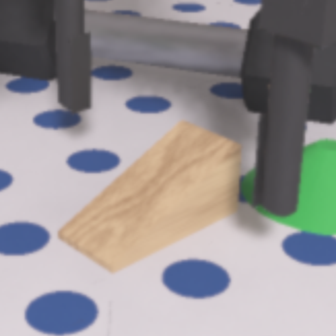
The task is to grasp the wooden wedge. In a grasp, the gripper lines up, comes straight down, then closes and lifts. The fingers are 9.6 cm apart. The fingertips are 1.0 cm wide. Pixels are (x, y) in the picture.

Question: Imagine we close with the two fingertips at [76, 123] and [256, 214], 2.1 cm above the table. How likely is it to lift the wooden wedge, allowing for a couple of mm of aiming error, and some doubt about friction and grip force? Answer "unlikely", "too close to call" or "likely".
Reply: too close to call
